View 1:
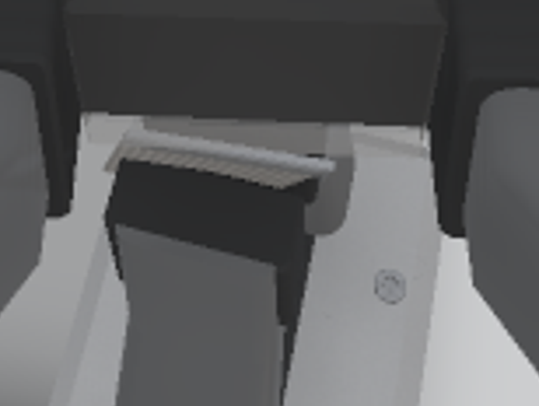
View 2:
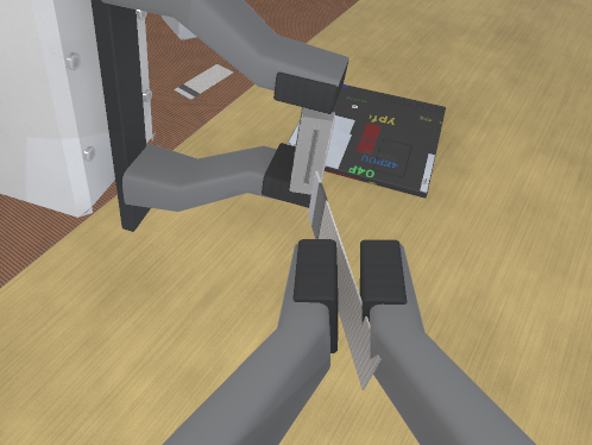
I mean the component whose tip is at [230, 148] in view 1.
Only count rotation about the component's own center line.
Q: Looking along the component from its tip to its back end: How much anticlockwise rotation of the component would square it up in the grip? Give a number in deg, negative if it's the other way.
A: -9.5
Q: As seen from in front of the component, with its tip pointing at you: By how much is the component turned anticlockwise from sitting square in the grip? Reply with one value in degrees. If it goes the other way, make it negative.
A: +9.5
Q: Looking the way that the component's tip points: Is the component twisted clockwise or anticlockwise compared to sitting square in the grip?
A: clockwise
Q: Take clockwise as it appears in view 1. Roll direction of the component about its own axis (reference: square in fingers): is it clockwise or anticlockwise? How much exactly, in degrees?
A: anticlockwise, 9.5°
